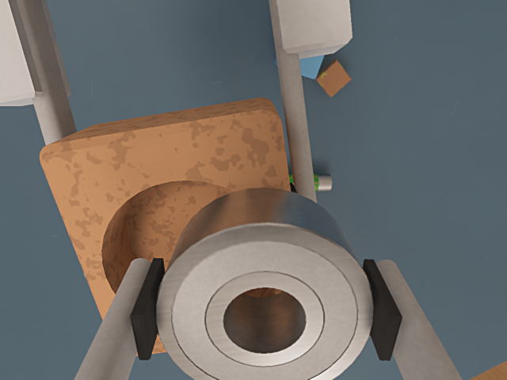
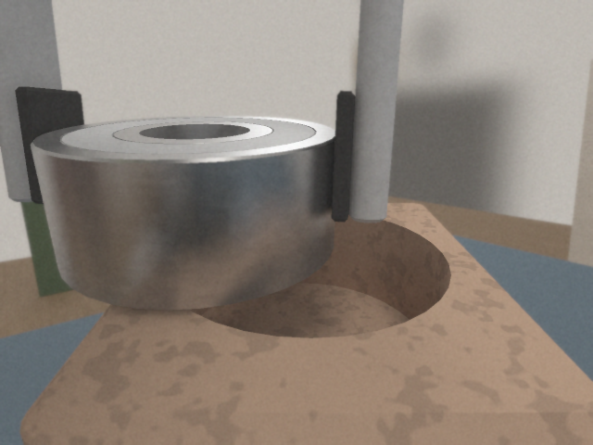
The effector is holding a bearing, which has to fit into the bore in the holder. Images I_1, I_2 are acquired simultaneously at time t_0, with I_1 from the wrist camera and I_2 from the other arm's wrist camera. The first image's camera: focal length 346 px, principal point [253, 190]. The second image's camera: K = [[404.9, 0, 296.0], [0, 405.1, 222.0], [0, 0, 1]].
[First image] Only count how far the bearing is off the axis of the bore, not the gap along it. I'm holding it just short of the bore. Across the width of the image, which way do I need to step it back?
To the left.
